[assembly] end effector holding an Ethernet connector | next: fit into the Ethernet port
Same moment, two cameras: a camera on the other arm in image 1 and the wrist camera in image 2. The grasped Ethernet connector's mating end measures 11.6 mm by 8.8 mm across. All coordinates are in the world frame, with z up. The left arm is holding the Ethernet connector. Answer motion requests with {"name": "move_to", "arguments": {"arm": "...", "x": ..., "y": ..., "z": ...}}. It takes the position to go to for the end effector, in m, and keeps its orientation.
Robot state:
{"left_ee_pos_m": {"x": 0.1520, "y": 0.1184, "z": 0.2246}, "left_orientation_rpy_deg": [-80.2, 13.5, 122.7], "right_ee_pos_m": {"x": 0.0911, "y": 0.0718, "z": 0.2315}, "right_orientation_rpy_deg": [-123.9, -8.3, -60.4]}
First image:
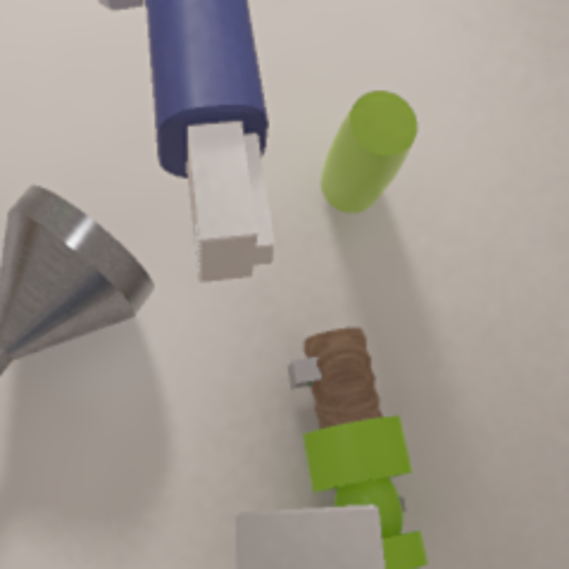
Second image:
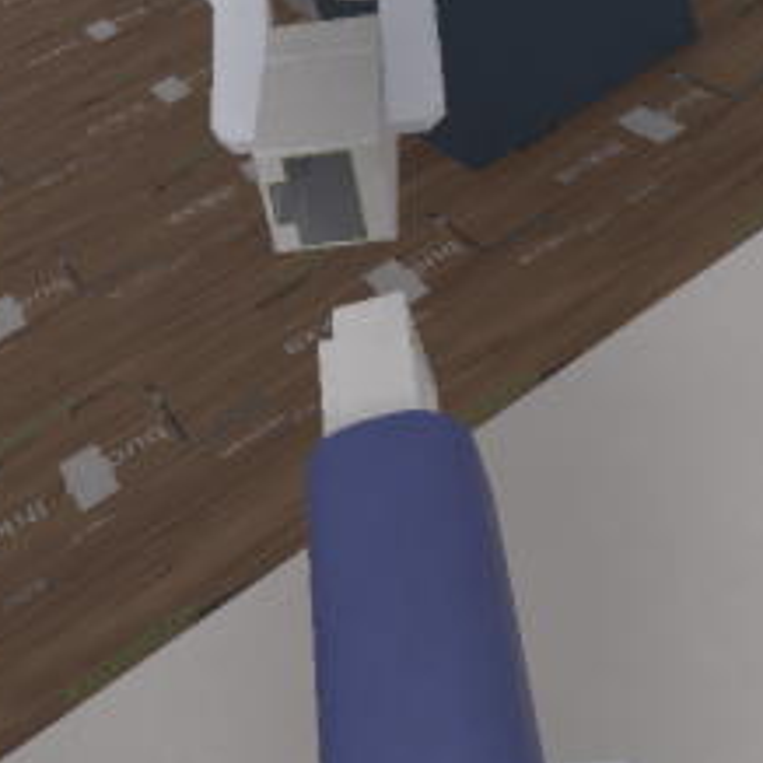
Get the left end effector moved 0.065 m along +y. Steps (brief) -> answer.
Now at {"x": 0.1520, "y": 0.1184, "z": 0.2246}
Move by {"x": 0.0000, "y": 0.0650, "z": 0.0000}
x: 0.1520 + 0.0000 = 0.1520
y: 0.1184 + 0.0650 = 0.1834
z: 0.2246 + 0.0000 = 0.2246
Answer: {"name": "move_to", "arguments": {"arm": "left", "x": 0.1520, "y": 0.1834, "z": 0.2246}}
